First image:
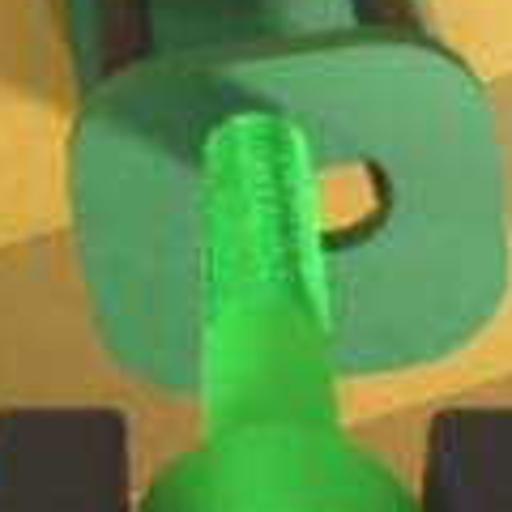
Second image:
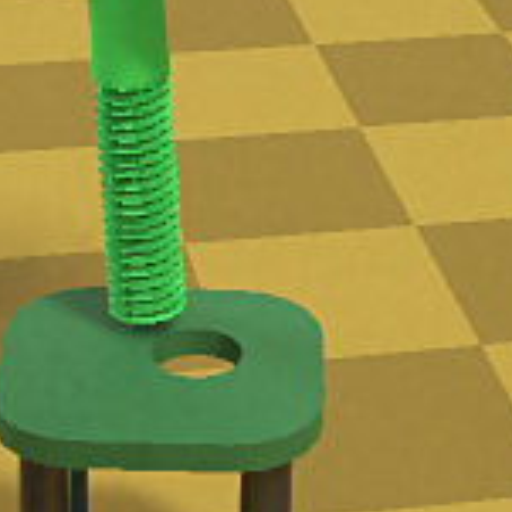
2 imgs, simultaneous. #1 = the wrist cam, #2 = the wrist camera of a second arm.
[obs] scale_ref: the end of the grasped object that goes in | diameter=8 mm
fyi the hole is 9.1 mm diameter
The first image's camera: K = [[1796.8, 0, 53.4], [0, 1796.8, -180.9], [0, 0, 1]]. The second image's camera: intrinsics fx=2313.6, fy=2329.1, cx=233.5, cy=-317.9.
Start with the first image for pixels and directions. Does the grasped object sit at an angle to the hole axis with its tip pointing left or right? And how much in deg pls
Right, 4 degrees
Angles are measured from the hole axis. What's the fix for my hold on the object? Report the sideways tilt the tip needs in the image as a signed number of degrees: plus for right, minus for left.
-4°
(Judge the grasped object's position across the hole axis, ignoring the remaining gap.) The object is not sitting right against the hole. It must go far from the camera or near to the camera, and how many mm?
Far from the camera, by 6.0 mm.
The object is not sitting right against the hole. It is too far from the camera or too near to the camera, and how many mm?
Too near to the camera, by 6.0 mm.
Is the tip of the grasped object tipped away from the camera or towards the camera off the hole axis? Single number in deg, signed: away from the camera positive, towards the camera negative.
5
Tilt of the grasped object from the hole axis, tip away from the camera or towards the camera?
Away
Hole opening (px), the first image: (333, 200)
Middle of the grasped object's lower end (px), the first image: (255, 158)
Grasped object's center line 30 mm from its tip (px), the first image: (269, 409)
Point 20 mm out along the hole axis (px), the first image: (379, 374)
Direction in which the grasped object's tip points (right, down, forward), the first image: [0.08, -0.30, 0.95]
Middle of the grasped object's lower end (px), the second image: (147, 308)
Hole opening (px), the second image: (196, 352)
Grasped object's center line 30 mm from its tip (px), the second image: (127, 23)
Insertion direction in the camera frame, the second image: [-0.01, 0.97, 0.24]
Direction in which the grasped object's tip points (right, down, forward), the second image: [0.06, 0.98, 0.16]
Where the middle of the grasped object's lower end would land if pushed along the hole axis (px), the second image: (147, 322)
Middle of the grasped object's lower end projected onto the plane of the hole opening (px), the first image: (253, 147)
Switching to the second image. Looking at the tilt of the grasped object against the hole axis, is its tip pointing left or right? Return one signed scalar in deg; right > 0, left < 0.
4
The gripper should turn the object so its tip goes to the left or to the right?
So the tip goes to the left.
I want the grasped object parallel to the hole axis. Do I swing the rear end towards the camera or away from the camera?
Towards
